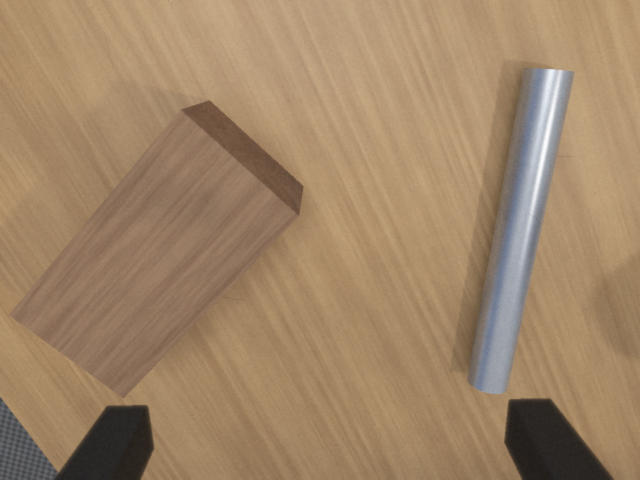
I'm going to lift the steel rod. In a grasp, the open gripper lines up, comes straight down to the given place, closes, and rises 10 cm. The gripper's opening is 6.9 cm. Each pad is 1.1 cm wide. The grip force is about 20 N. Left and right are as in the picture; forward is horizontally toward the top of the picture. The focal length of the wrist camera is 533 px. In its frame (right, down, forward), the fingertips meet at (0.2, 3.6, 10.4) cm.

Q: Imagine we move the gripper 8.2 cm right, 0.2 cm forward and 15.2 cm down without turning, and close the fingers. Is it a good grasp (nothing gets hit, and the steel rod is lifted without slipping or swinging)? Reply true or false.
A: true

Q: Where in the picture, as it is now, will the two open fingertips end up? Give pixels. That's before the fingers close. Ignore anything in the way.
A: (426, 212) and (575, 209)

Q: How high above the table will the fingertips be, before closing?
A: 0.8 cm

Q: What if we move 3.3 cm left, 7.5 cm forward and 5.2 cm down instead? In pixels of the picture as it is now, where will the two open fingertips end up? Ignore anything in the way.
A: (49, 31) and (333, 24)

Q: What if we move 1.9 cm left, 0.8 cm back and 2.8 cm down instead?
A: (113, 382) and (390, 377)

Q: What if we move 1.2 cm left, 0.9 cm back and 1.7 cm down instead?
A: (125, 413) and (425, 408)

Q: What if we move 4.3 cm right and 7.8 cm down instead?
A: (349, 276) and (557, 273)

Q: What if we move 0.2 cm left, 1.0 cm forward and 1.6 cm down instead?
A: (158, 342) and (476, 337)

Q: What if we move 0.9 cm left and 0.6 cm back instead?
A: (110, 451) and (459, 446)
